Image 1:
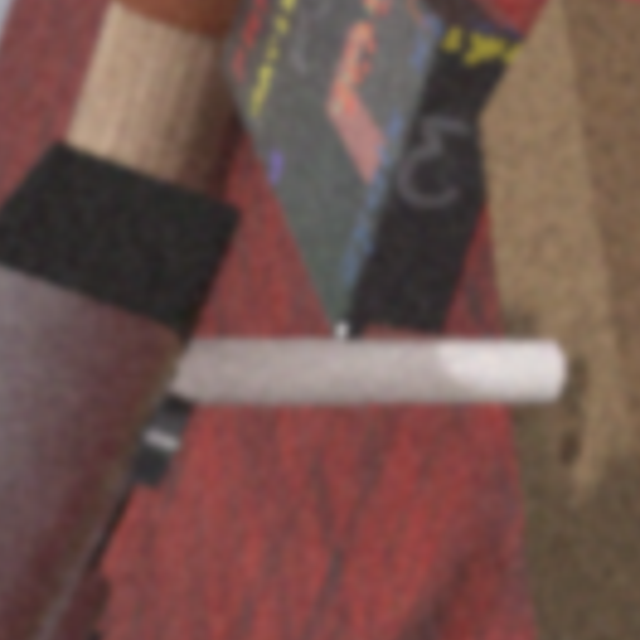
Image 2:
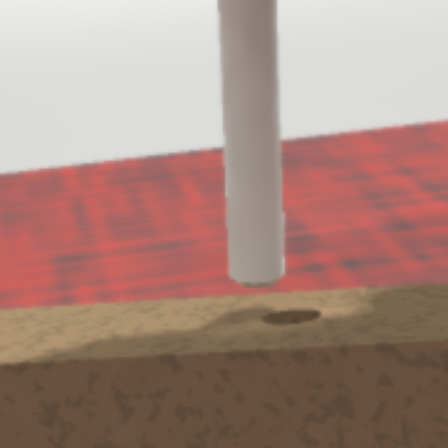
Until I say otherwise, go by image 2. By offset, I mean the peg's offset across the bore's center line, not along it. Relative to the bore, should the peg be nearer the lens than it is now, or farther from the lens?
Nearer
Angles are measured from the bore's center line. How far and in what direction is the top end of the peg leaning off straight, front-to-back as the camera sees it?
7° toward the camera
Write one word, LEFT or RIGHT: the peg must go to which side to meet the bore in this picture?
RIGHT
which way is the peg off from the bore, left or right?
left
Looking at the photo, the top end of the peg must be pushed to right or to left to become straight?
left
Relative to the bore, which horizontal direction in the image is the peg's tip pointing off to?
Left
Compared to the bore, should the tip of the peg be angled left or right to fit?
Right.
